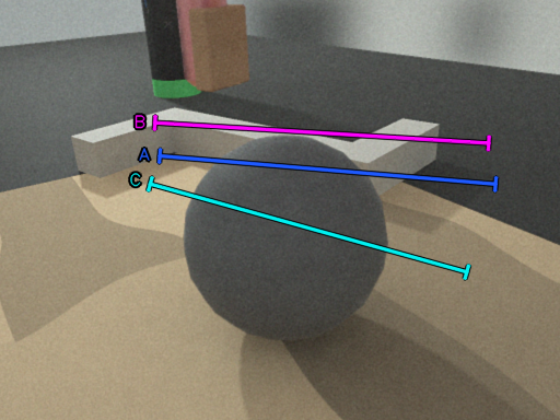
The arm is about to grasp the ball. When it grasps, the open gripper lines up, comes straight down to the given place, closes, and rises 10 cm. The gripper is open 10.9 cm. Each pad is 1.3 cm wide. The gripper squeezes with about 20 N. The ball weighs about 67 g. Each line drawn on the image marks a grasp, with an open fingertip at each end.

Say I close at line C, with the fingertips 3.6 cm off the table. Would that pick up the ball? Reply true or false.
true
